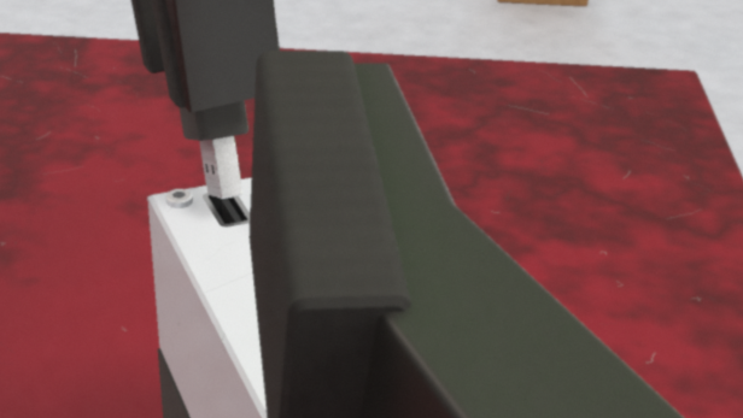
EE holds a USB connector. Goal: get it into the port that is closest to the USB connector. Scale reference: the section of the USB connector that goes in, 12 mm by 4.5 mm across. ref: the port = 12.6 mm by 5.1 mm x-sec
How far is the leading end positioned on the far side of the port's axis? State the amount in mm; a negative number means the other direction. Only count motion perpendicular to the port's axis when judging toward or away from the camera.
-2
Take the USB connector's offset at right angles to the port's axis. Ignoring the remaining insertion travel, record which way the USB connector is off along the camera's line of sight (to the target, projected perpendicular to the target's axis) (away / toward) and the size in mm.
Toward, 2 mm
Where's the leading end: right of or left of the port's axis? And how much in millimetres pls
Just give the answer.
0 mm
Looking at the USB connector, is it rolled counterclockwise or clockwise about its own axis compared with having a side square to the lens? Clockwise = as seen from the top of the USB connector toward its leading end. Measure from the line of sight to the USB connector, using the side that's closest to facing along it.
Counterclockwise
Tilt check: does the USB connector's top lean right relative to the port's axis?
No
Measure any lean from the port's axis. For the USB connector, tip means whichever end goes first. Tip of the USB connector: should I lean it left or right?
Left.
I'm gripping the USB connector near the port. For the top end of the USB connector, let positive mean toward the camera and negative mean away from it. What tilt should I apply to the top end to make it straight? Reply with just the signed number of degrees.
23
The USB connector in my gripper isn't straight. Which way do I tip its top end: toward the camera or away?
Toward the camera.
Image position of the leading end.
x=225, y=194
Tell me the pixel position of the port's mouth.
x=227, y=207
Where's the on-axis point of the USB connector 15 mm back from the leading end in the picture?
x=213, y=121
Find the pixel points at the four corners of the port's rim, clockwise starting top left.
x=207, y=195, x=230, y=191, x=248, y=220, x=224, y=225
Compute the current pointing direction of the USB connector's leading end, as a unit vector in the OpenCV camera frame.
[0.14, 0.97, 0.21]
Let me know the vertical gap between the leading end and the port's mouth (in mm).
4 mm
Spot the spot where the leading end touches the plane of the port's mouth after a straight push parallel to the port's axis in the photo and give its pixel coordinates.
x=225, y=212
